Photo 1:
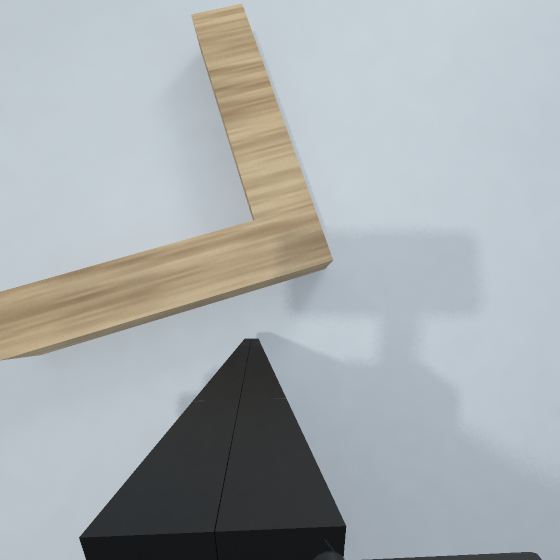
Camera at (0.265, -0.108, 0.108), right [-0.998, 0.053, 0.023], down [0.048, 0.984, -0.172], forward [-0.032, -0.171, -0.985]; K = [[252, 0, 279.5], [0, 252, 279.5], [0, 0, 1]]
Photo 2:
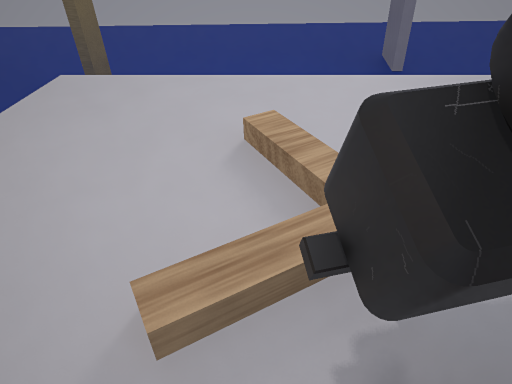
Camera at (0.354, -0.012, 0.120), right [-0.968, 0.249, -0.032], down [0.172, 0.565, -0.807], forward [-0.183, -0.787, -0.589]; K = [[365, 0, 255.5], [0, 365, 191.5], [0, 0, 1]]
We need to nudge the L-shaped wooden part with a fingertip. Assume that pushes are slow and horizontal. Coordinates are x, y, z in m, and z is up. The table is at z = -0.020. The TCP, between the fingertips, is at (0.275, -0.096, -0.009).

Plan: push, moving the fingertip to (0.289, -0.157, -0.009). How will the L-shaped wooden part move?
It slides along with almost no turn.

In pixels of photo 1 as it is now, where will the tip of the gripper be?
(220, 225)

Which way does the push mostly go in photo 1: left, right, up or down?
up

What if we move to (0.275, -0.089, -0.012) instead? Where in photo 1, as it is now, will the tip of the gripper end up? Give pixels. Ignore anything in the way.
(253, 366)

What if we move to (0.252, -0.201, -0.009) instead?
(289, 142)

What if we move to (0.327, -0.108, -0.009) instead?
(135, 331)

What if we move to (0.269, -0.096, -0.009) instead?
(265, 351)

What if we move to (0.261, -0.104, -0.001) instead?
(282, 333)
